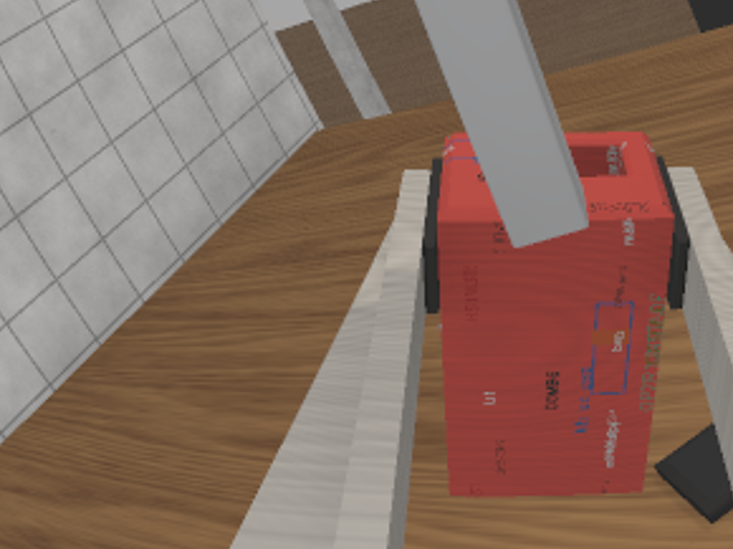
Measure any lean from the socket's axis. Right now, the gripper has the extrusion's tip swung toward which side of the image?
Right
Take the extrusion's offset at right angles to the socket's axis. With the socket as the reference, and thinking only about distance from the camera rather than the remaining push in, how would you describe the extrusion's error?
Closer to the camera than the target
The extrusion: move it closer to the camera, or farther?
Farther
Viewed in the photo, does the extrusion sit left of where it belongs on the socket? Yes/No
Yes
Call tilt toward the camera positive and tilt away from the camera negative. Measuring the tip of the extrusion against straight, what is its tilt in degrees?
-2°
